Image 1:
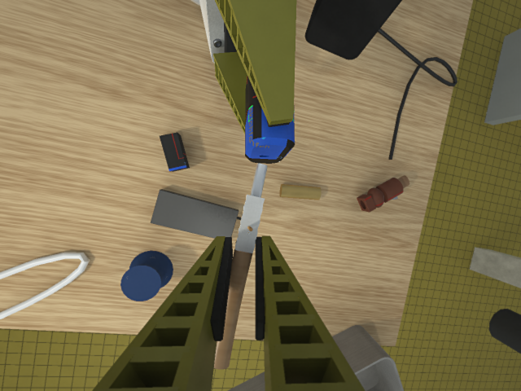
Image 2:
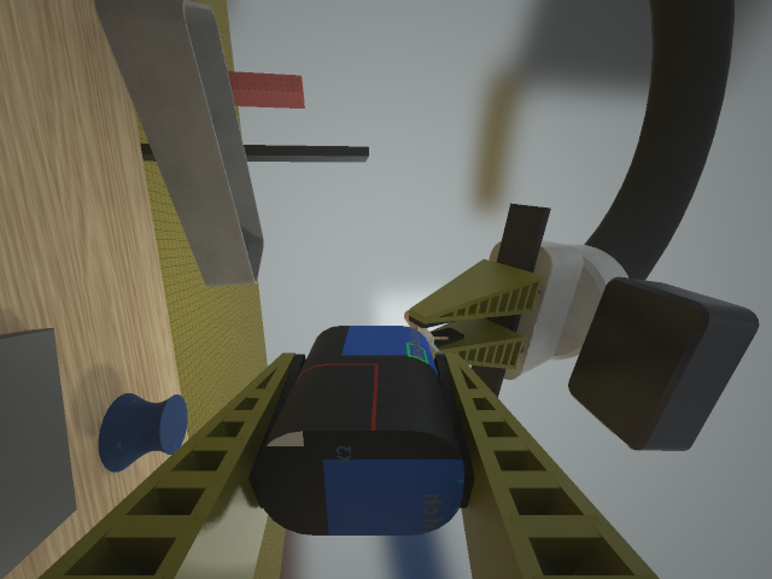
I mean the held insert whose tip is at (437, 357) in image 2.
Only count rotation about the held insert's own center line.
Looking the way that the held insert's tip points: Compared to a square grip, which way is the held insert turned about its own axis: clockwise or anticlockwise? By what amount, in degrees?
Clockwise, 5.8°
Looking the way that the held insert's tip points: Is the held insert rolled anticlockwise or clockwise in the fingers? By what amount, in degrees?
Clockwise, 5.8°
